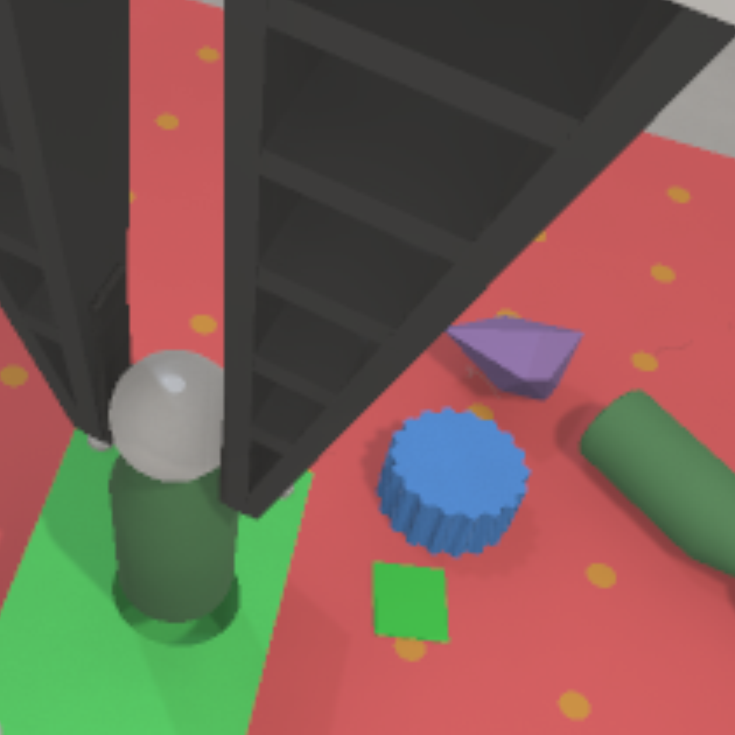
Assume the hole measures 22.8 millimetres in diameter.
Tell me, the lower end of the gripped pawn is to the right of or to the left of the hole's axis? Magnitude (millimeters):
left, 0.8 mm
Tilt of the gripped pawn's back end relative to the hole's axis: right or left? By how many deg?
left, 3°
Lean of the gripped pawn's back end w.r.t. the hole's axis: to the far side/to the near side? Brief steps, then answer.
If it were straight, the gripped pawn would be seen about 35° from end-on
It's seen about 21° from end-on
Its back end leans 35 - 21 = 14° to the near side, so its bottom points to the far side
Answer: near side
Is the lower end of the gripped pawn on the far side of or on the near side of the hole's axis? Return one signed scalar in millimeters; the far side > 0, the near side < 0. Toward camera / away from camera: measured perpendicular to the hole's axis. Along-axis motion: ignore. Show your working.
Bottom at (175, 569), hole at (176, 590)
Gap along the axis ≈ 10.4 mm
Pushed straight in, it lands at (169, 602)
Its miss has a component of 12.6 px to the near side
Scale that way ≈ 4.72 px/mm
Offset = 12.6 / 4.72 = 2.7 mm
Answer: -2.7
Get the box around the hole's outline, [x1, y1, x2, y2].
[112, 538, 240, 645]
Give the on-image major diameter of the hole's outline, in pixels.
129 px
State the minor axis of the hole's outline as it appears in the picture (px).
106 px
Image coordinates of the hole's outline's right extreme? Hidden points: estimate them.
(240, 601)
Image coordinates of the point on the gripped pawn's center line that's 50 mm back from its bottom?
(175, 437)
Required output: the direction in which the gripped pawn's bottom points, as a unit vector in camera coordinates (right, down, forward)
[0.00, 0.42, 0.91]
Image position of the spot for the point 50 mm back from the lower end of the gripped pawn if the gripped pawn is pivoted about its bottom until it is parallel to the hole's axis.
(209, 369)
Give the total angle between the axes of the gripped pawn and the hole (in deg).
15°
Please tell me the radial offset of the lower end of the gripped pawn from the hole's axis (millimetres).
2.8 mm
